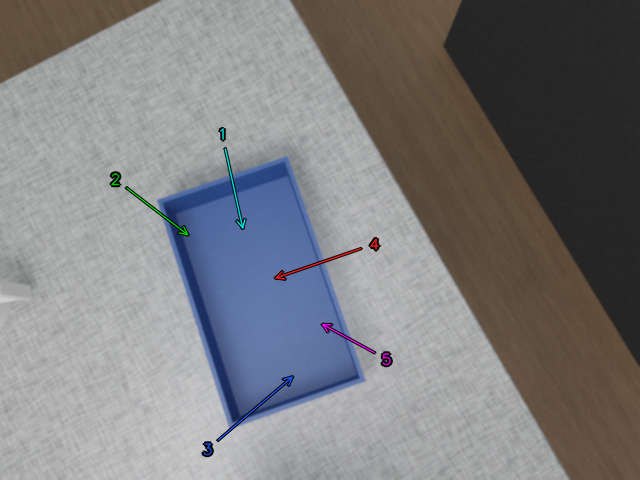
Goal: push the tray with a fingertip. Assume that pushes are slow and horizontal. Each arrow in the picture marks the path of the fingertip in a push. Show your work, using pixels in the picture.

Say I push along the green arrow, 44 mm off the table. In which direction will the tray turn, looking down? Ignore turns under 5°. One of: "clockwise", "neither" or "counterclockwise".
Center of mass: (263, 291)
Path: (126, 187) to (187, 234)
Looking along the push, its line passes 1 mm right of the center of mass.
The fingertip meets that side 56° from head-on, so it slides along it, and the force ends up left of the center of mass.
That turns it clockwise.
Answer: clockwise
